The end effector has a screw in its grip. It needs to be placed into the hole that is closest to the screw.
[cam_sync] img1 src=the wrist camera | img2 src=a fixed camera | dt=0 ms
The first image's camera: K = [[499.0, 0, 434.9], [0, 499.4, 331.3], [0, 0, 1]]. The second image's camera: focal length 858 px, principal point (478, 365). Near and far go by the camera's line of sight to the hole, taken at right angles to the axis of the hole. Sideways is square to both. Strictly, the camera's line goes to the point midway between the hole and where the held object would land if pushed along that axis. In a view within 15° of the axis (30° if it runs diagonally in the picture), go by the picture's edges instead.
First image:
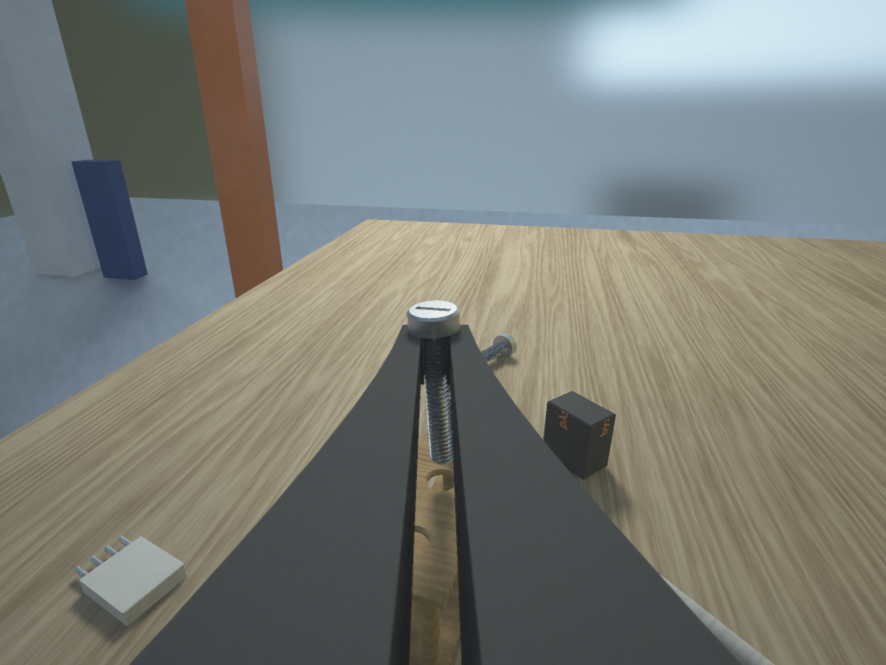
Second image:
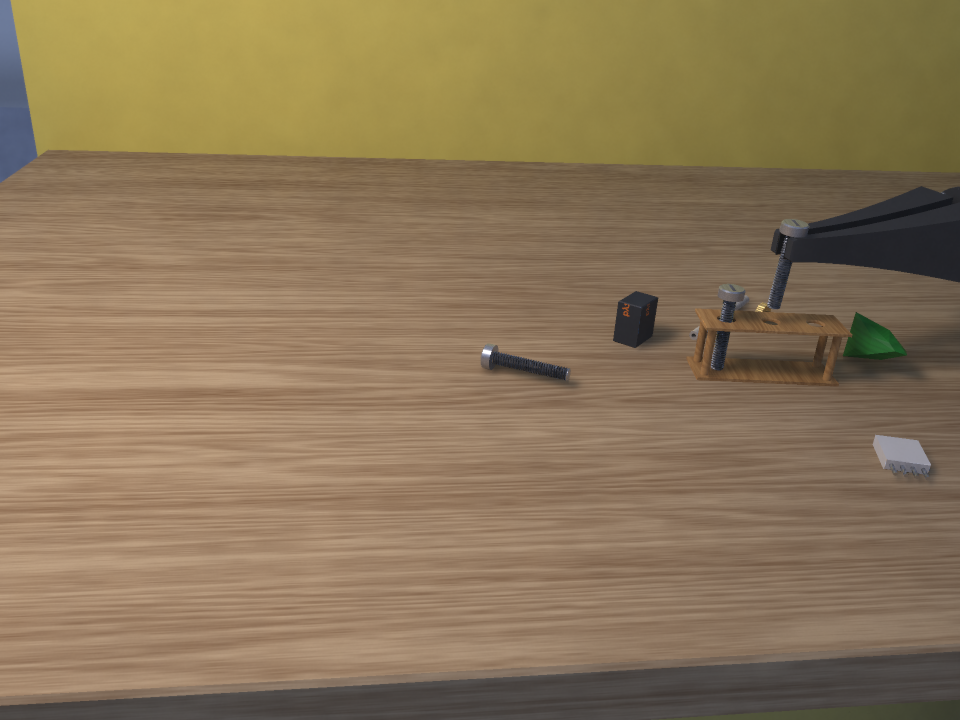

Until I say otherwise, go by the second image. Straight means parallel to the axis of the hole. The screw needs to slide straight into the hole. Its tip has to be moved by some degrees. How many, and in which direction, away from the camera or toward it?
3 degrees, toward the camera.
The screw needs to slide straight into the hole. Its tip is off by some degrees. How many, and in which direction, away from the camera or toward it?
3 degrees, away from the camera.
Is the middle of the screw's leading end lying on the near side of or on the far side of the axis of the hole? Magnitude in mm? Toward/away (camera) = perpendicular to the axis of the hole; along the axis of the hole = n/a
far side, 0.1 mm
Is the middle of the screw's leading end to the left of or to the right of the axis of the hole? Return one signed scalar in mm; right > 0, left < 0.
-0.5
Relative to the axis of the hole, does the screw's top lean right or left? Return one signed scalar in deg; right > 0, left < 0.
2
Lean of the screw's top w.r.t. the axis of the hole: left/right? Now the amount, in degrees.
right, 2°
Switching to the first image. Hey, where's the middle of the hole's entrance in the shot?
(441, 479)
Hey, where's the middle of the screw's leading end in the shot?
(442, 457)
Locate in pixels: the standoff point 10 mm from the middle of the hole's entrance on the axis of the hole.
(441, 455)
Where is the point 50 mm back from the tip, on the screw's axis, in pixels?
(433, 316)
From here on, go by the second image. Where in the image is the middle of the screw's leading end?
(773, 307)
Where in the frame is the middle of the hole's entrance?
(771, 321)
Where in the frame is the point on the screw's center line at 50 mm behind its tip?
(794, 227)
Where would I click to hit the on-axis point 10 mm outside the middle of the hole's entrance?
(774, 305)
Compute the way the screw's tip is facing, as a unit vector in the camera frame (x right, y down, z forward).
[-0.07, 0.87, 0.49]
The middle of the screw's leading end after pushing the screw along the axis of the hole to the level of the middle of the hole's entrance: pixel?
(770, 321)
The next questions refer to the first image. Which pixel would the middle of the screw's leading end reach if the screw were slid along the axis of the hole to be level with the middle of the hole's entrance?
(442, 479)
